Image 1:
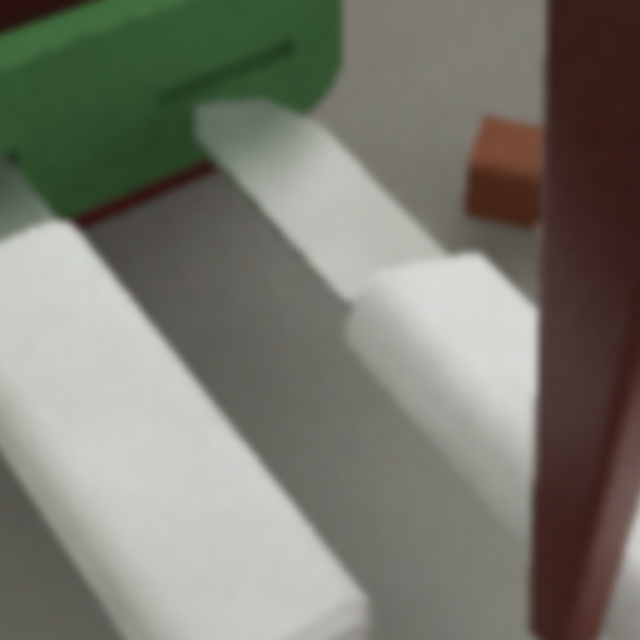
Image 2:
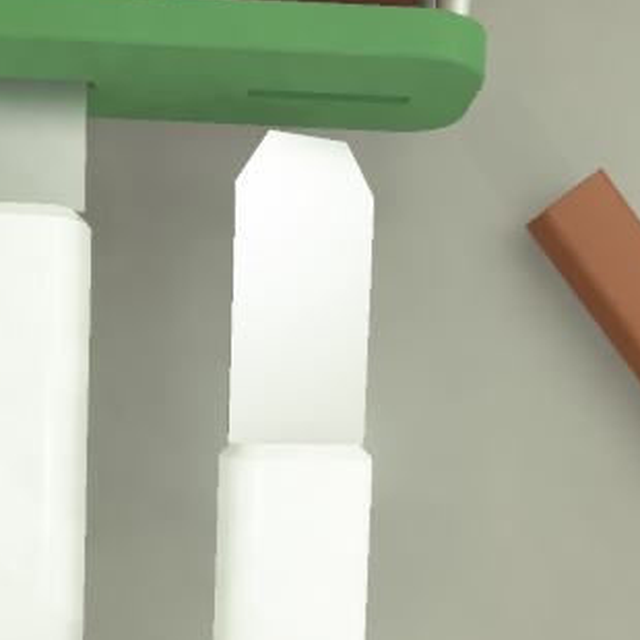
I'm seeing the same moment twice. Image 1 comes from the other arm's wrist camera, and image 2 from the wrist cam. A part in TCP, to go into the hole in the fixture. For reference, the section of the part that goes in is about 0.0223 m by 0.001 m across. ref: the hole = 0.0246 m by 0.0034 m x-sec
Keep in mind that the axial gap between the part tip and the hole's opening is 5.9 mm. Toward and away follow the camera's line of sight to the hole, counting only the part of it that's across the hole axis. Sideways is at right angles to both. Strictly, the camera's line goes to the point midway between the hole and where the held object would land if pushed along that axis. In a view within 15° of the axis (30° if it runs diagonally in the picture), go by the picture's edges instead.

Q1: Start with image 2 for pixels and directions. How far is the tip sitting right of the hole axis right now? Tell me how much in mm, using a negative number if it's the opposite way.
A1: -2.7
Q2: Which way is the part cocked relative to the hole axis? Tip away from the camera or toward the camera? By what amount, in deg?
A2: 0 degrees
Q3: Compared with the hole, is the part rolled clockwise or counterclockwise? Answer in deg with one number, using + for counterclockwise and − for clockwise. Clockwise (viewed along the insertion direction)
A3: -21
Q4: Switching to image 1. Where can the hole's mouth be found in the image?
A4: [226, 73]
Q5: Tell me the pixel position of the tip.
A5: [230, 102]
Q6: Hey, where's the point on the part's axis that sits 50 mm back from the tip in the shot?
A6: [423, 307]
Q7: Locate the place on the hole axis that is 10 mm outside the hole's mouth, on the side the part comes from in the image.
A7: [260, 109]
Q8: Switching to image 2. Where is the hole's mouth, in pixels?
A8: [327, 96]
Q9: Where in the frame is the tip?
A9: [308, 136]
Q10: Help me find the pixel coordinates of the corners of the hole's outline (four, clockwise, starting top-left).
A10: [245, 89], [410, 97], [408, 104], [246, 96]
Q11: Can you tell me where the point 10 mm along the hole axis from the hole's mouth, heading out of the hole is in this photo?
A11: [325, 164]
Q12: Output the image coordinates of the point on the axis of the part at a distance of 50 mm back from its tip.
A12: [296, 466]
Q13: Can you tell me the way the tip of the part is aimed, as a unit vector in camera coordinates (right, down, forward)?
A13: [0.04, -1.00, -0.07]
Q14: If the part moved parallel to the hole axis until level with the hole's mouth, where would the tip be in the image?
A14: [309, 96]
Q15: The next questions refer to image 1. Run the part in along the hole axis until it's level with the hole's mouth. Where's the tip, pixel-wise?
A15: [210, 81]
